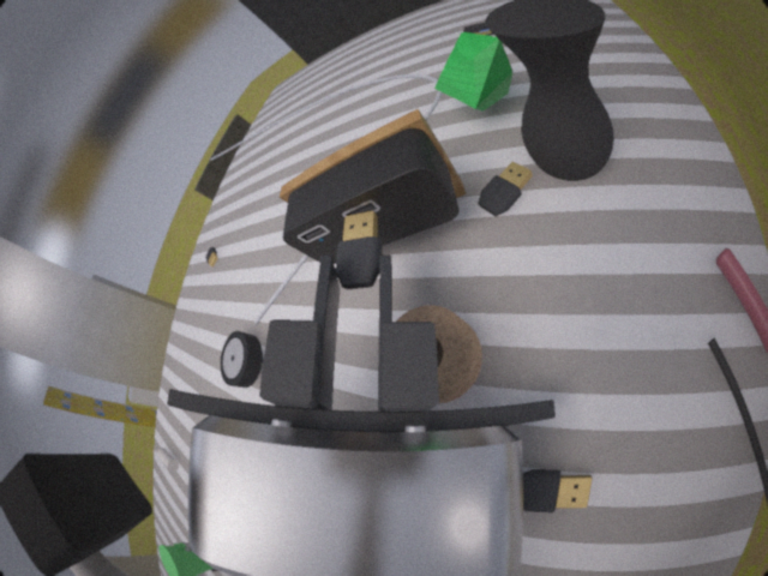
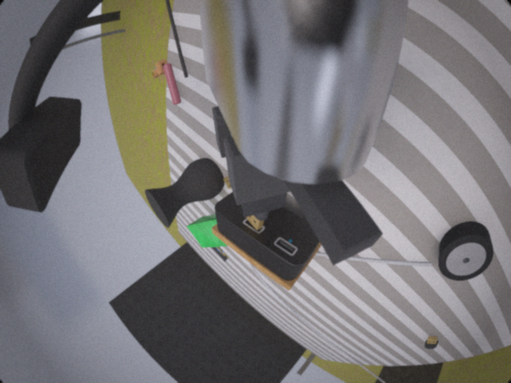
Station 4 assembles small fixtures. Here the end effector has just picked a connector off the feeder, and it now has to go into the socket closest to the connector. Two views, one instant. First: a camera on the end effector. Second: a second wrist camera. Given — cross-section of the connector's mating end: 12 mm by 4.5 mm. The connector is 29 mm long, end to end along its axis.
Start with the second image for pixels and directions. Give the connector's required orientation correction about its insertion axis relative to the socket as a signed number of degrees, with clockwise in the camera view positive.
-13.2°
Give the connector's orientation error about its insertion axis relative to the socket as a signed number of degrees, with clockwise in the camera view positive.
13.2°
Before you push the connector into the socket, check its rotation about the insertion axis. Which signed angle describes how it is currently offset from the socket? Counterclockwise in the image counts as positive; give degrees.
-13.2°
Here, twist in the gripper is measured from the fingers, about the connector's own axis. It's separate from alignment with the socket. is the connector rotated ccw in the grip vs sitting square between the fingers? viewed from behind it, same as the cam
yes
